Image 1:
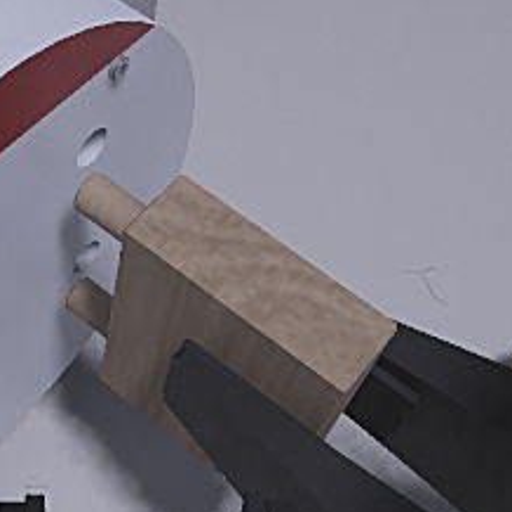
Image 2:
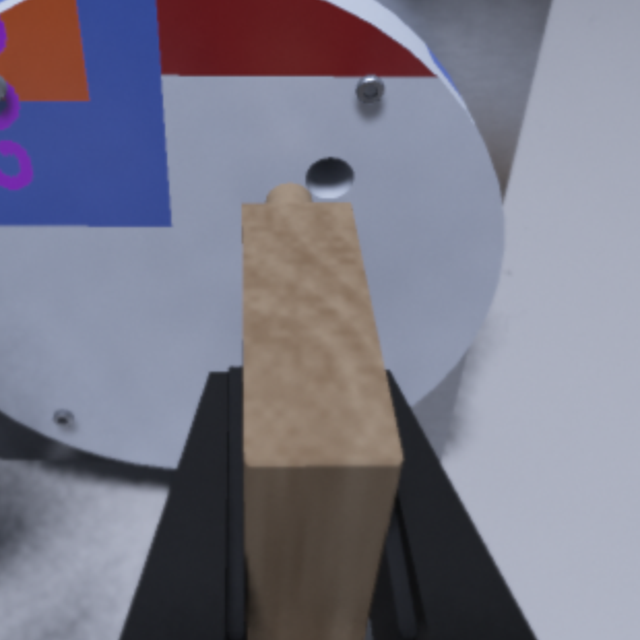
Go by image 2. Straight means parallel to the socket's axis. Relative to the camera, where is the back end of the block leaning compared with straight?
Away from the camera

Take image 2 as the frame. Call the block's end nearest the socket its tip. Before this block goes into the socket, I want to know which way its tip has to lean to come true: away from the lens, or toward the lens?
Away from the lens

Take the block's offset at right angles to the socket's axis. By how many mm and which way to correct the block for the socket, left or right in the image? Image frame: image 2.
6.6 mm right

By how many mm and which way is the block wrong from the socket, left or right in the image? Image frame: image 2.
6.6 mm left

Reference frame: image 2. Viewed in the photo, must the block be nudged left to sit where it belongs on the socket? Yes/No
No
